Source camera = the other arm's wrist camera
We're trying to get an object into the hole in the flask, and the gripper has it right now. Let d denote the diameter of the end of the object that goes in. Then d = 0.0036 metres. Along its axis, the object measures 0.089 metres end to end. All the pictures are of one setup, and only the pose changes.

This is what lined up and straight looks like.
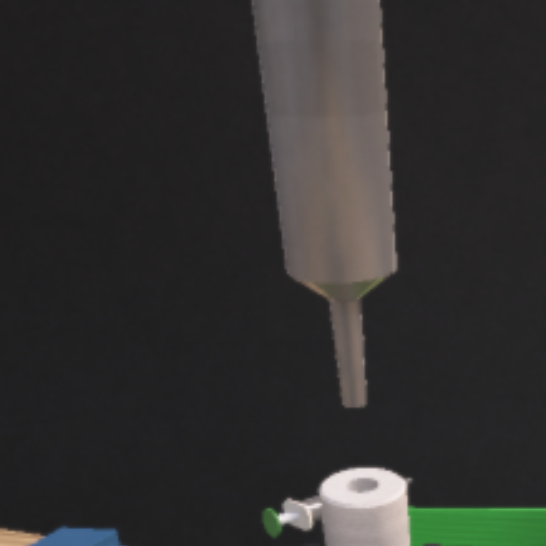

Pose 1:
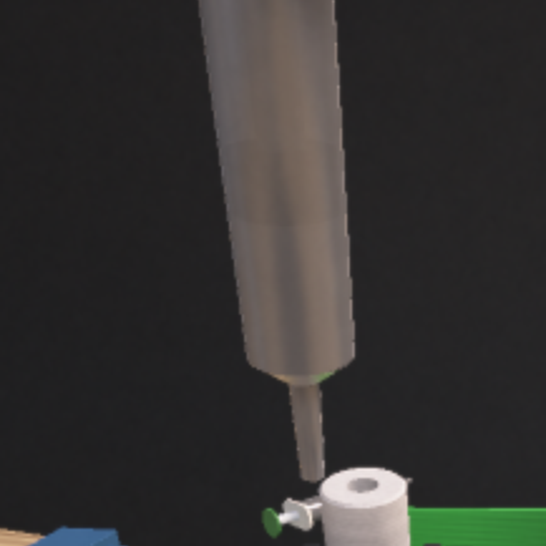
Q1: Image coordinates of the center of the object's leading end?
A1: (313, 475)

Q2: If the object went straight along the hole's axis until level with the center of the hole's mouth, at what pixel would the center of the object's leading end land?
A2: (315, 491)

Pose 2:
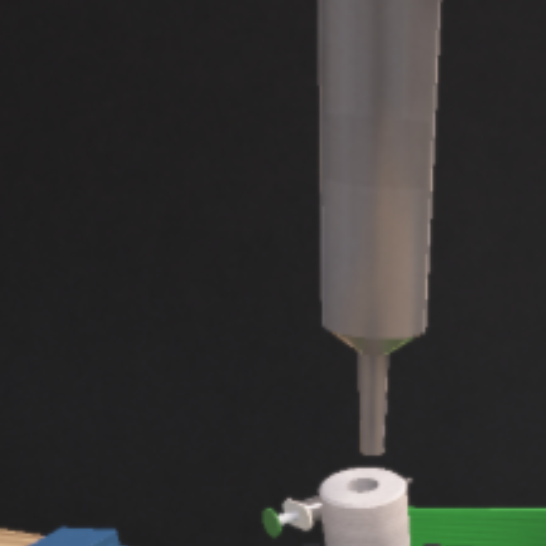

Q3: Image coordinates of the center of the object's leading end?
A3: (371, 451)

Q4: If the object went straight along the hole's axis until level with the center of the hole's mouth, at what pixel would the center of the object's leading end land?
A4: (374, 481)

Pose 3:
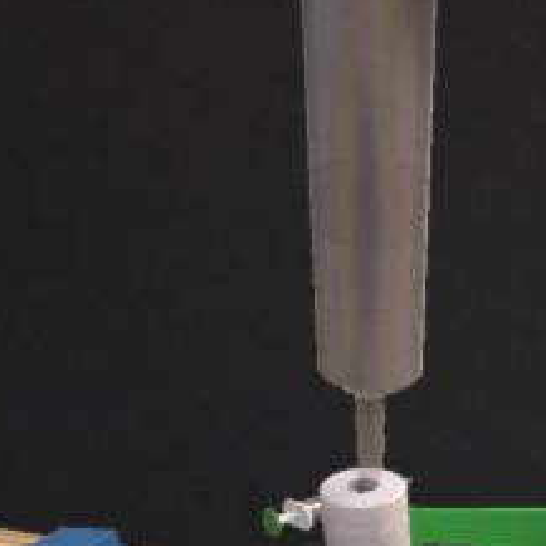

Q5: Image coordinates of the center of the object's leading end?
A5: (370, 481)

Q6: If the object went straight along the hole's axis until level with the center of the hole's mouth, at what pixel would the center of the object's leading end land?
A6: (370, 484)

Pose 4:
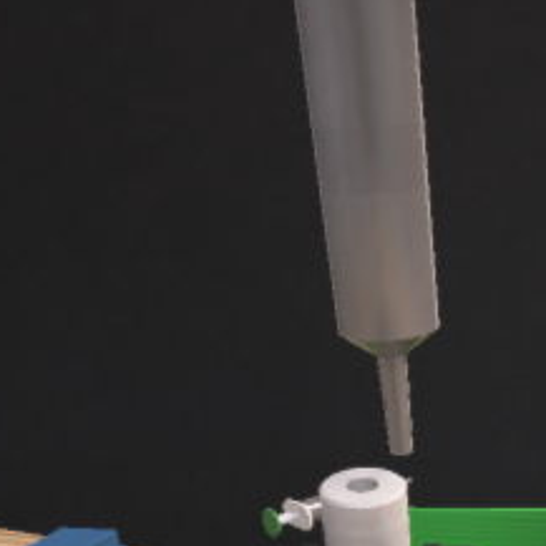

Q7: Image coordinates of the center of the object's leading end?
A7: (401, 451)

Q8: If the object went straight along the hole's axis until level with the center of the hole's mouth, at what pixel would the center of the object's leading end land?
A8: (403, 473)

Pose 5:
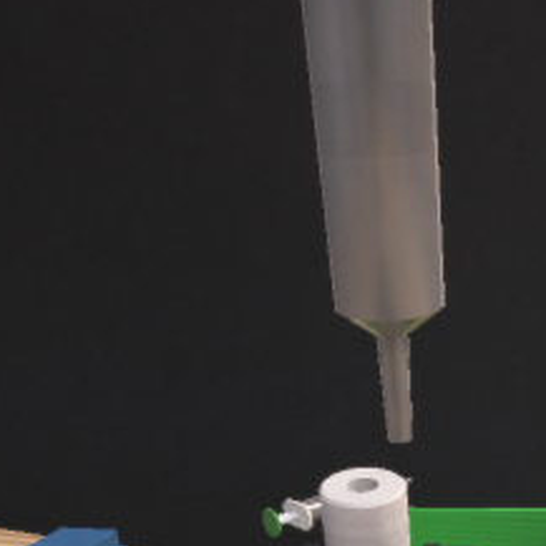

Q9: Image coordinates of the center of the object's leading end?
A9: (400, 438)

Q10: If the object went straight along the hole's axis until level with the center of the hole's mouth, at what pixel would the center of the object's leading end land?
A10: (403, 495)

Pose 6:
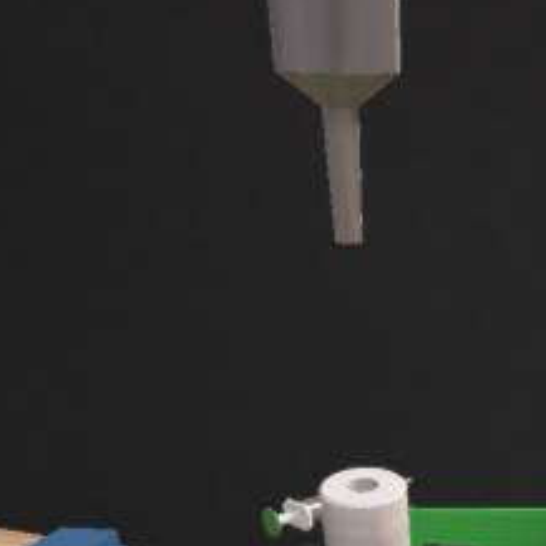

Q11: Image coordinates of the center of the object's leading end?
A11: (348, 240)

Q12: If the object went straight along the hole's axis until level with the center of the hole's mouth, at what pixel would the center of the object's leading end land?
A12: (371, 492)

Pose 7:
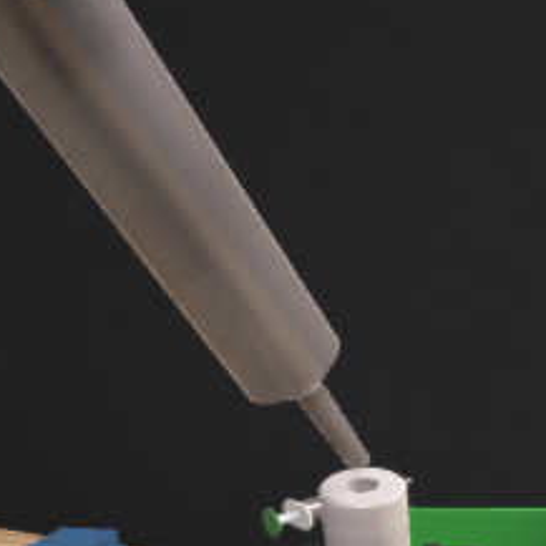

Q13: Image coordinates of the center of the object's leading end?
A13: (360, 463)

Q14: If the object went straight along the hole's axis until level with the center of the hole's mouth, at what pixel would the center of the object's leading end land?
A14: (362, 485)
